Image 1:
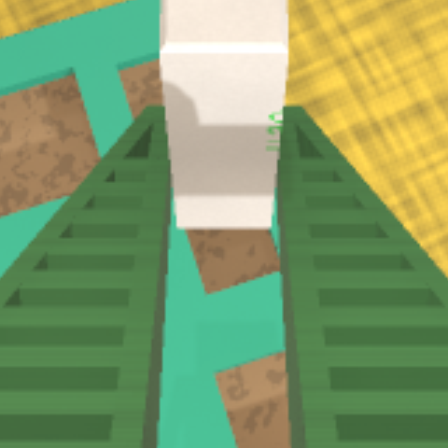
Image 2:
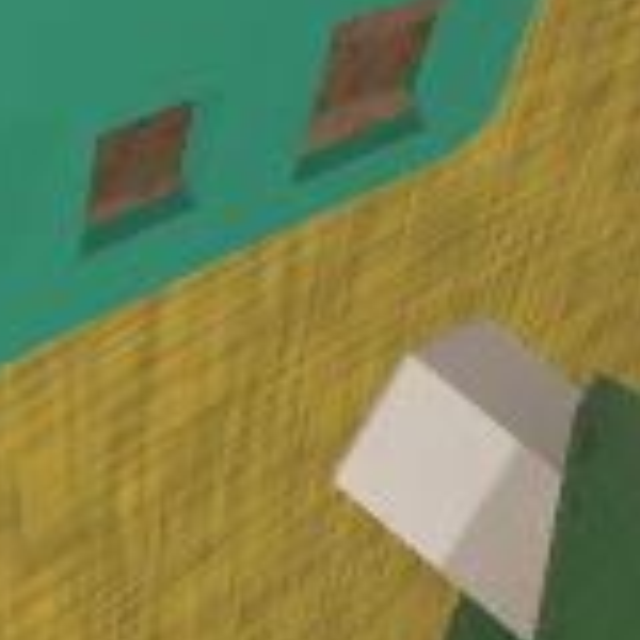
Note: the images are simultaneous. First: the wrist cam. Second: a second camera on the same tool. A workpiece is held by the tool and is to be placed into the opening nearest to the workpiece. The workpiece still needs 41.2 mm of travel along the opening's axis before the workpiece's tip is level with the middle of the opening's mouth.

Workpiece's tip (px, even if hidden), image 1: x=224, y=188
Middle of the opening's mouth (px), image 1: x=232, y=244
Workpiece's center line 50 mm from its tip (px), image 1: x=224, y=37
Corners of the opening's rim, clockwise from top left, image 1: x=181, y=219, x=258, y=194, x=284, y=269, x=206, y=295
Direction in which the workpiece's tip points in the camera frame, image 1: [0.00, 0.47, 0.88]
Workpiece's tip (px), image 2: x=405, y=392
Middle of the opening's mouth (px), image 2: x=150, y=173
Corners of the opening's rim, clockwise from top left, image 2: x=97, y=135, x=225, y=86, x=198, y=207, x=77, y=261
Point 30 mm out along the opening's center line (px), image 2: x=327, y=332
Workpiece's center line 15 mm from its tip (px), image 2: x=516, y=483
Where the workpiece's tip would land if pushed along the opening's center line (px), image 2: x=154, y=167
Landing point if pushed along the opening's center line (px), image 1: x=229, y=243
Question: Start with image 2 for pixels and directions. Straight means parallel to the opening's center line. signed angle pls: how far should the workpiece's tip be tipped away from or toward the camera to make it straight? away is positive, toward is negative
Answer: +7°
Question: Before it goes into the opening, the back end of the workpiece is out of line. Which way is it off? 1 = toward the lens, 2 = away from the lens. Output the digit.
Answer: 2
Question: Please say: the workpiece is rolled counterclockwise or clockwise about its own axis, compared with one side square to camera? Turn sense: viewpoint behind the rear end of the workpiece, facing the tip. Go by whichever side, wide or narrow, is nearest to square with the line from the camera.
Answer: Counterclockwise
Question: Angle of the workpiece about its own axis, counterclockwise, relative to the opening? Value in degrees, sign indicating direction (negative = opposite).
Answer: -18
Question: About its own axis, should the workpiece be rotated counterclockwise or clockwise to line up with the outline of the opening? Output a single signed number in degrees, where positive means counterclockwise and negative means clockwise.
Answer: 18
